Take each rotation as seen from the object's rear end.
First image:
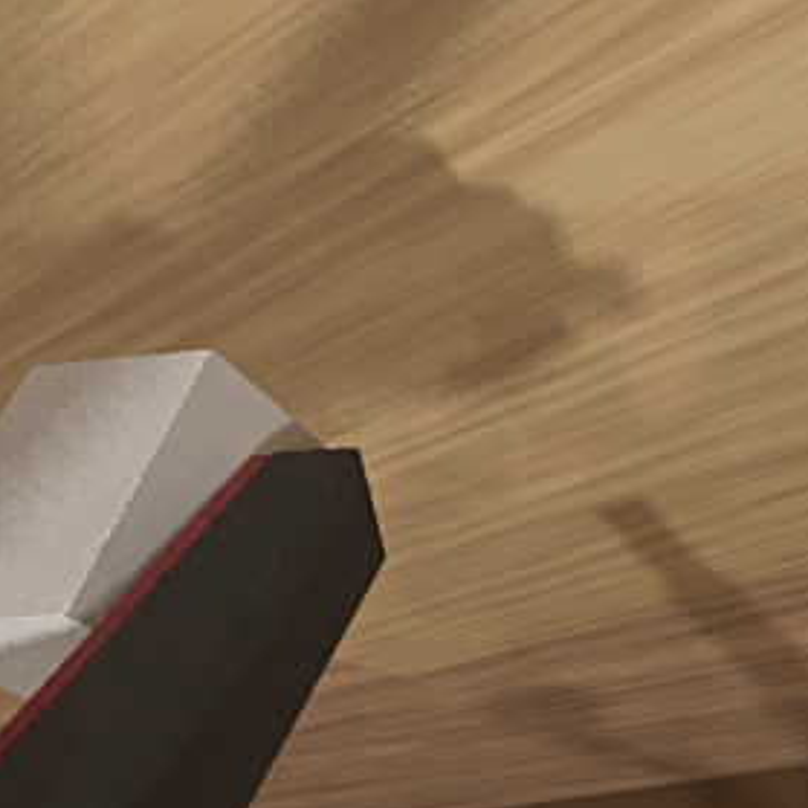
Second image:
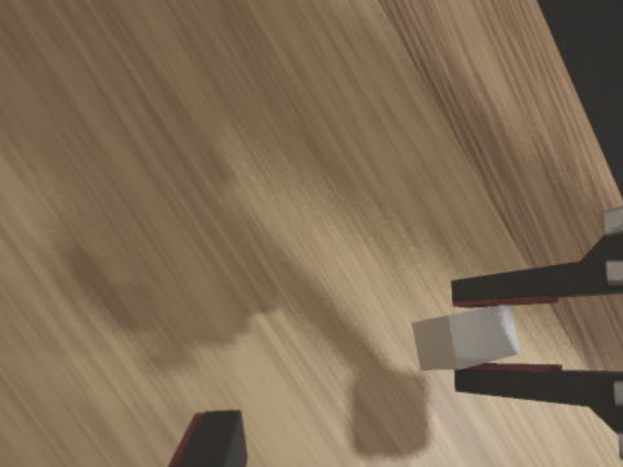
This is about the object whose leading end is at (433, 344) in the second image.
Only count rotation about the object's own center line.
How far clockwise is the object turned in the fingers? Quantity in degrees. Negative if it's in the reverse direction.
4

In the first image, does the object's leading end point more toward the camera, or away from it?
Away

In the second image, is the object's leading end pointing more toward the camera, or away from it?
Toward
